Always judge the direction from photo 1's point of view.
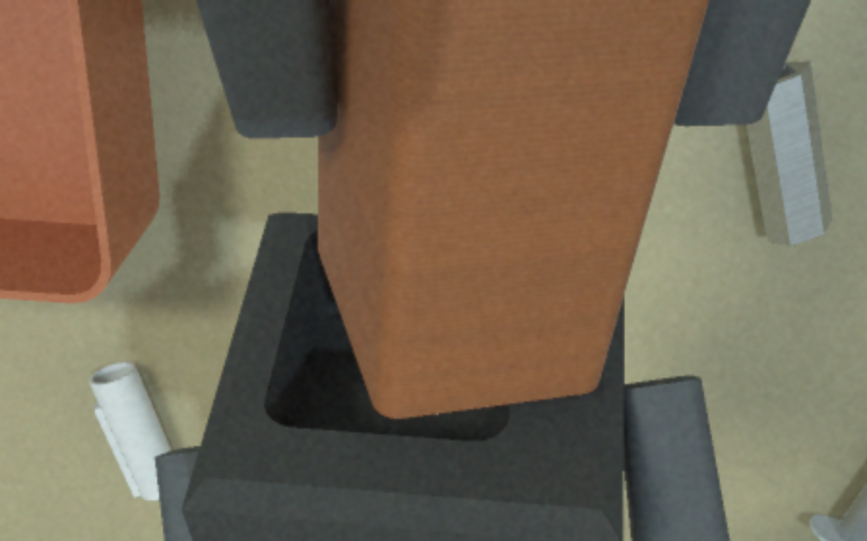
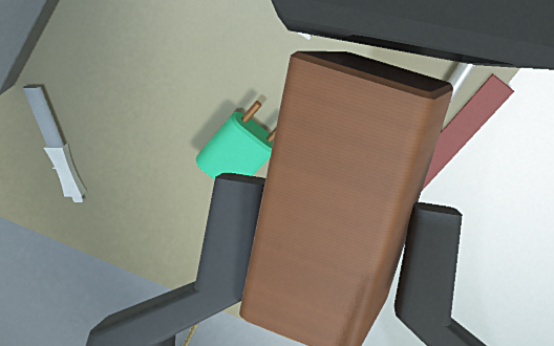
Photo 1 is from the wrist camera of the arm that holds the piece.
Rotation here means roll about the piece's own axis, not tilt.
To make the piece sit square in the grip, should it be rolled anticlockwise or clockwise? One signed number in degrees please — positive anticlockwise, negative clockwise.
-15
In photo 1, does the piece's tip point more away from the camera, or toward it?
Away
